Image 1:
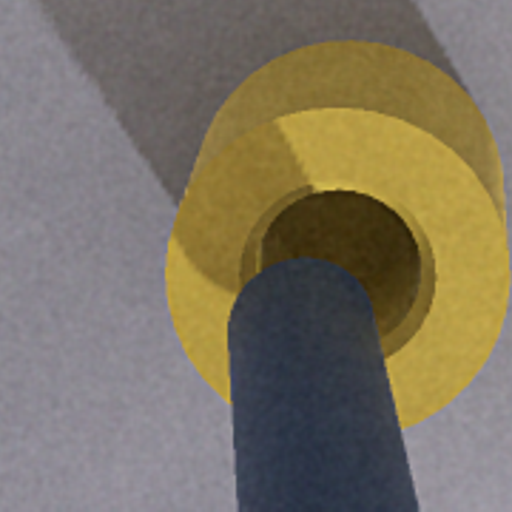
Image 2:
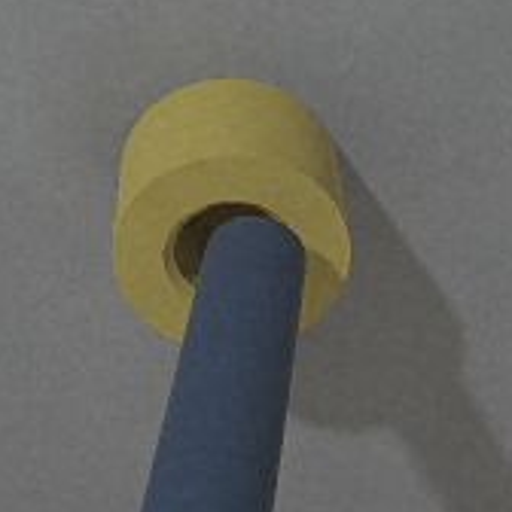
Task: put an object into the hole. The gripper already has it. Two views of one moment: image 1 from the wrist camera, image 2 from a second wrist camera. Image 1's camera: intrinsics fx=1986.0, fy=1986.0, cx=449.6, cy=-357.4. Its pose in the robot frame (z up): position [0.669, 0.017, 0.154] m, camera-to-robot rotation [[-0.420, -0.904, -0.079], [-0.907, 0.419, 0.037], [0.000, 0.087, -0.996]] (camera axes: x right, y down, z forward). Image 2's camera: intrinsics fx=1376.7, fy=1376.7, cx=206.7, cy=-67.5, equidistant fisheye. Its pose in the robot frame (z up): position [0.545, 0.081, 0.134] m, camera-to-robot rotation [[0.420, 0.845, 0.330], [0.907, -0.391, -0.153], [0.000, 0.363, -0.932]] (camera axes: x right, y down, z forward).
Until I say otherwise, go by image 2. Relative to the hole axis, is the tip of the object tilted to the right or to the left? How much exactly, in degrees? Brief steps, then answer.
Tip at [255, 258]
30 mm back along its center line: [216, 462]
If it were straight, that would be at [266, 463]
The difference has a component of 49.5 px to the left
At about 12.18 px/mm, that's 49.5 / 12.18 = 4.1 mm
Its tail end leans asin(4.1 / 30) = 8° that way, so its tip points to the right
Final answer: Right, 8°

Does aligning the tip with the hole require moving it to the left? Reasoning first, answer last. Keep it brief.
Tip at [255, 258], hole at [231, 257]
Gap along the axis ≈ 3.5 mm
Pushed straight in, it lands at [254, 238]
Its miss has a component of 24.0 px to the right
Scale that way ≈ 9.74 px/mm
Offset = 24.0 / 9.74 = 2.5 mm
Final answer: Yes

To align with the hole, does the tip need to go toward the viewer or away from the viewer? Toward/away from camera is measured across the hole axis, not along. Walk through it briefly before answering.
Image 2: tip at [255, 258], hole at [231, 257]
Image 1: tip at [301, 329], hole at [337, 276]
Let g be the gap along the axis, d the offset away from image 2's camera, and s the offset to the right in image 2
s ≈ 2.5 mm
In image 2 it looks 0.1 mm out along the axis: 0.57 g + 0.82 d - 0.01 s = 0.1
In image 1 it looks 3.8 mm out along the axis: 0.39 g - 0.91 d + 0.17 s = 3.8
Solving: g = 3.4 mm, d = -2.2 mm
Final answer: Away
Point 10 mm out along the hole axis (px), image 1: [329, 337]
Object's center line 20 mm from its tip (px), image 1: [321, 470]
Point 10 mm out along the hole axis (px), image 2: [232, 316]
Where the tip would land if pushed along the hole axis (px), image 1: [304, 308]

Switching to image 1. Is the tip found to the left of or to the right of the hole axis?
Left
